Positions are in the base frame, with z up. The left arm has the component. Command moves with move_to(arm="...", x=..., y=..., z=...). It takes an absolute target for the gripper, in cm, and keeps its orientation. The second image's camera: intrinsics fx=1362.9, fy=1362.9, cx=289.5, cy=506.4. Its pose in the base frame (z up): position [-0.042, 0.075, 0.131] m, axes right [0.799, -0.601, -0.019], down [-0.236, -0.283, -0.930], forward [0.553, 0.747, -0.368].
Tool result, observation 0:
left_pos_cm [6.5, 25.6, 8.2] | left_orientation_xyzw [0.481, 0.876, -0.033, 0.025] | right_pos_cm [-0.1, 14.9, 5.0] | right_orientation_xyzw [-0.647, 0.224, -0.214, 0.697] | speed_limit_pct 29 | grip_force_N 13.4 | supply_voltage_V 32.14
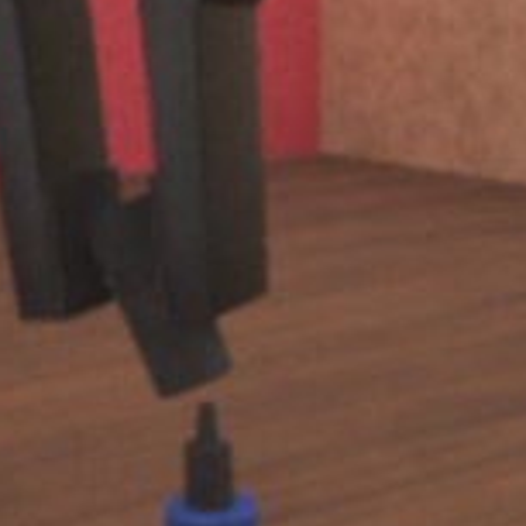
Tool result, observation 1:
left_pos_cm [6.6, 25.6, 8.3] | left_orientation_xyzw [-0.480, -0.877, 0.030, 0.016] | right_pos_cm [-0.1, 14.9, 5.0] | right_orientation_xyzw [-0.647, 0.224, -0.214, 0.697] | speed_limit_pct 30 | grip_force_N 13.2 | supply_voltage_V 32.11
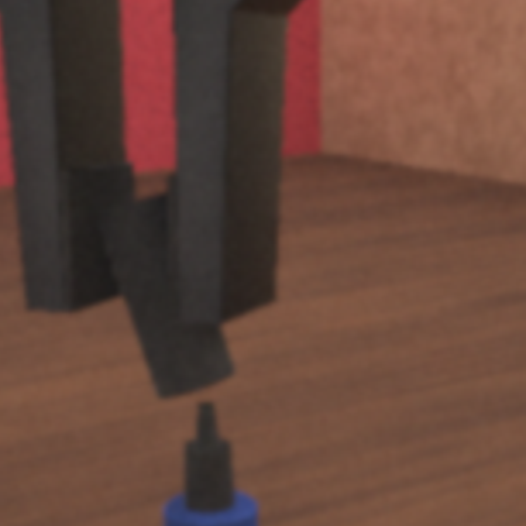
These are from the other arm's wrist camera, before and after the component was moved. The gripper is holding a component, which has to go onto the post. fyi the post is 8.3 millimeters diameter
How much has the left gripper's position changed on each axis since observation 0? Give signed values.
[0.1, 0.0, 0.1]
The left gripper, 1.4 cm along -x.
move_to(arm="left", x=5.2, y=25.6, z=8.3)
